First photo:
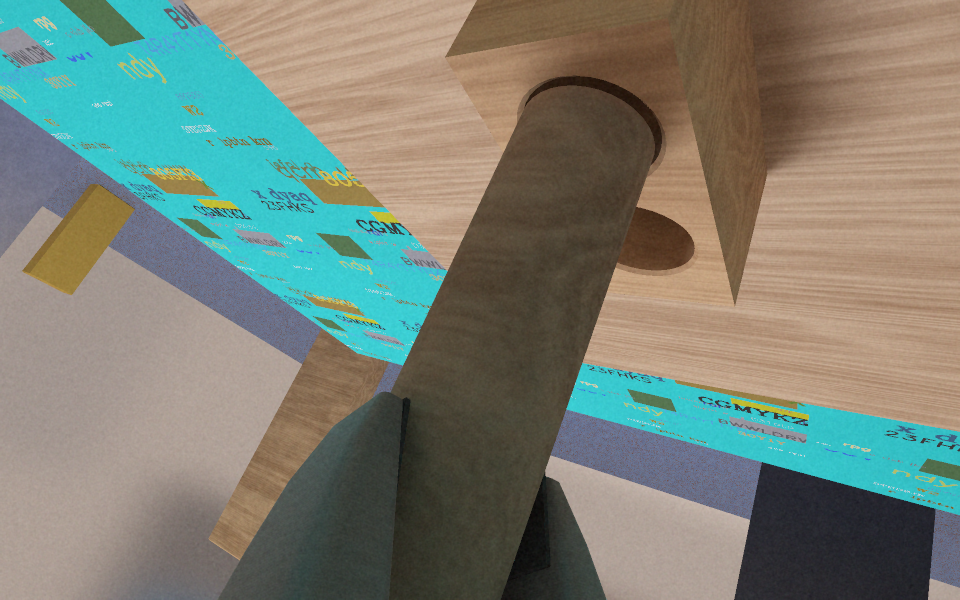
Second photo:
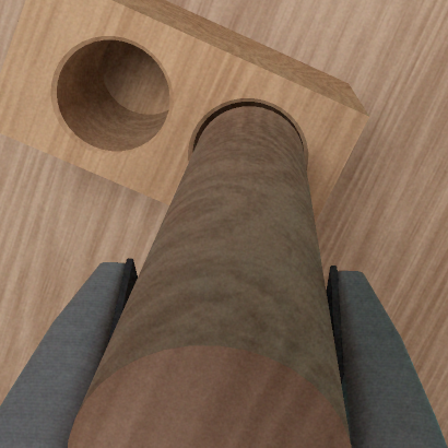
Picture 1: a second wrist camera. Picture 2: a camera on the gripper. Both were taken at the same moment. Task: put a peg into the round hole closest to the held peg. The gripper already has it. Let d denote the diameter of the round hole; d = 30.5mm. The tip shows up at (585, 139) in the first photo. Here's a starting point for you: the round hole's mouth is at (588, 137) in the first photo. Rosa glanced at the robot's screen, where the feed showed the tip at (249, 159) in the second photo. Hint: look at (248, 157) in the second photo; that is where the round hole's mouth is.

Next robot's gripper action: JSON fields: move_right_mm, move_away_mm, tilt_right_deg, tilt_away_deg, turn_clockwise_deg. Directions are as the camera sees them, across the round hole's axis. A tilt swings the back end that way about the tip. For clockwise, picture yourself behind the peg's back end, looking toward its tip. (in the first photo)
{"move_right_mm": 0.4, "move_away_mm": 0.4, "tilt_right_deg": 0, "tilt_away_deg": 0, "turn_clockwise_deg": 0}
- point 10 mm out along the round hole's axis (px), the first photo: (573, 173)
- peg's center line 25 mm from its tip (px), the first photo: (546, 235)
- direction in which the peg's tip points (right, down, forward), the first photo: [0.38, -0.86, 0.35]
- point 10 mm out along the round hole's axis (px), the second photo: (246, 169)
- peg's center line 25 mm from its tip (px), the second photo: (245, 192)
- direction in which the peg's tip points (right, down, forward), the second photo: [0.02, -0.24, 0.97]
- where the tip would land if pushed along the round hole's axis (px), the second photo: (250, 157)
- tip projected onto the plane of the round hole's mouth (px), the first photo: (587, 135)

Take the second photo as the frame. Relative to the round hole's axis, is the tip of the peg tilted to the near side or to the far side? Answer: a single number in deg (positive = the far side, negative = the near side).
0
